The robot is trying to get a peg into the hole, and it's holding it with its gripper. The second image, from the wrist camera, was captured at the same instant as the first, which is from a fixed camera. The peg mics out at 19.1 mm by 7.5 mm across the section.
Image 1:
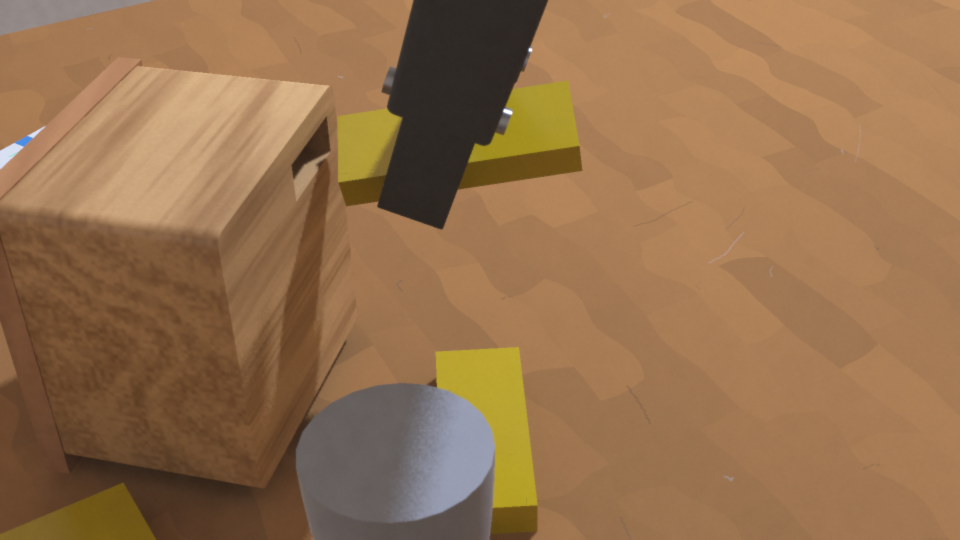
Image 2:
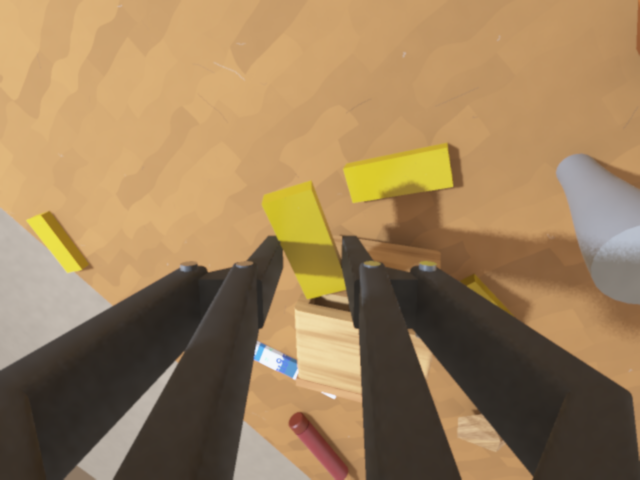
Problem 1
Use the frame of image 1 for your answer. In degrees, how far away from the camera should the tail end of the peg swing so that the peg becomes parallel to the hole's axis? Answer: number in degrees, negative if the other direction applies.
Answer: -10
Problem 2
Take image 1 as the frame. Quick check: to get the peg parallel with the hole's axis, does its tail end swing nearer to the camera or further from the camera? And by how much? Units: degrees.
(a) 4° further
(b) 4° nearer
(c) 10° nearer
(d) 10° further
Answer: c
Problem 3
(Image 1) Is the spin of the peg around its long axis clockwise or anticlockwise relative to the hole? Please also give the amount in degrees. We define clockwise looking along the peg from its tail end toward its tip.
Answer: Anticlockwise, 16°
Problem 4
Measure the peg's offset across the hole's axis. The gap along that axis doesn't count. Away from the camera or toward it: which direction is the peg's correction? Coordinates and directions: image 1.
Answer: Toward the camera.
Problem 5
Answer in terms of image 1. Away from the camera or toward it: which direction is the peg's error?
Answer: Away from the camera.
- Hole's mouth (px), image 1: (311, 158)
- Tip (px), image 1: (341, 160)
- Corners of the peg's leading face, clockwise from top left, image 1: (337, 116), (345, 140), (346, 206), (338, 182)
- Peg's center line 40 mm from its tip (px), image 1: (530, 131)
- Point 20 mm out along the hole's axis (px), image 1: (403, 168)
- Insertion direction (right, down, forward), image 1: [-0.97, -0.13, 0.22]
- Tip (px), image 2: (327, 288)
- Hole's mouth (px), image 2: (333, 301)
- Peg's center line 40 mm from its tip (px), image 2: (295, 213)
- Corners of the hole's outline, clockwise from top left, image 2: (314, 291), (358, 299), (354, 312), (308, 303)
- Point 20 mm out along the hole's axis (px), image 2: (334, 264)
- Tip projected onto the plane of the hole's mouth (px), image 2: (327, 297)
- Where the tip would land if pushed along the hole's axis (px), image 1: (318, 158)
